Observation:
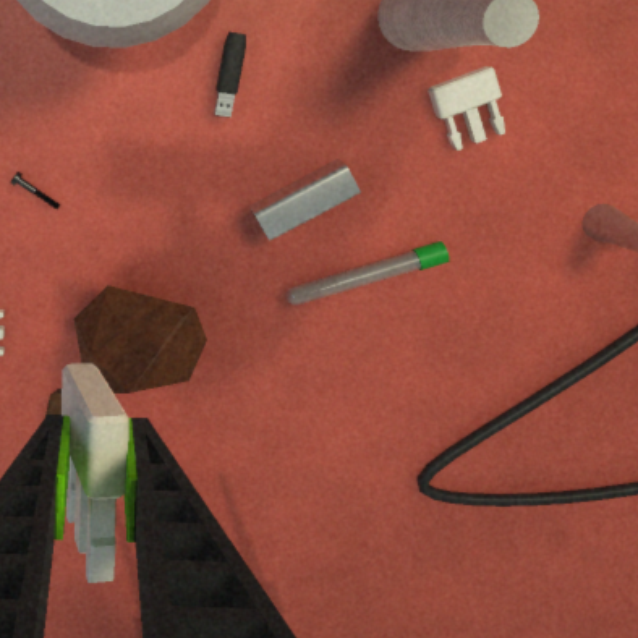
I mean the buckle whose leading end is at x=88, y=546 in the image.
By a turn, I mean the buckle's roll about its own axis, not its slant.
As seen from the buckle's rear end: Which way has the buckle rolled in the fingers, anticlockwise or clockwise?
Anticlockwise
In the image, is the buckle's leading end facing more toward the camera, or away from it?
Away
